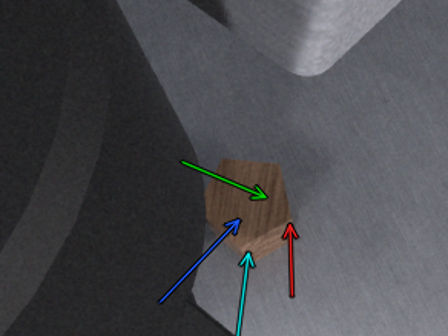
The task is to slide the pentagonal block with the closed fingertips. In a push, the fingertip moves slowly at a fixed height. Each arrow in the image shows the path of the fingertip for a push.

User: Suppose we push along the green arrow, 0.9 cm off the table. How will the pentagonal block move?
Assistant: It slides, and turns clockwise by about 30° (seen from above).
